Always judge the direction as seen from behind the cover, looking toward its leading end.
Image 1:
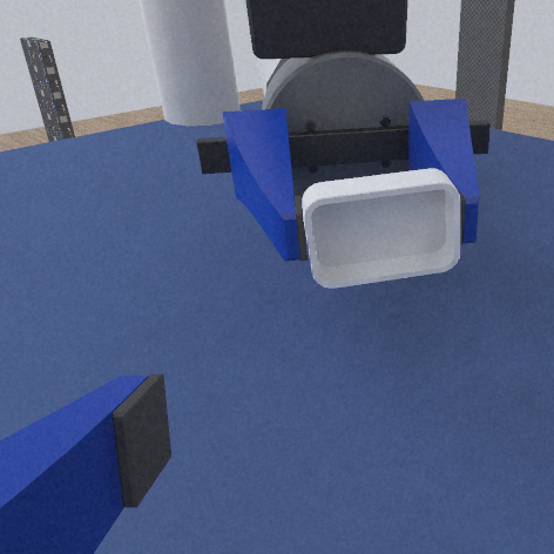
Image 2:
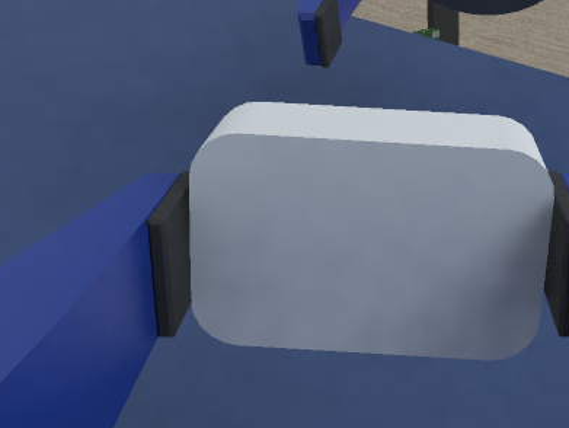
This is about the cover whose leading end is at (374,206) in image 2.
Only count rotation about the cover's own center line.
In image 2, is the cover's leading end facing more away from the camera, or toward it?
Away
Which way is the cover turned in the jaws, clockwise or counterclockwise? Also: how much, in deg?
3° clockwise
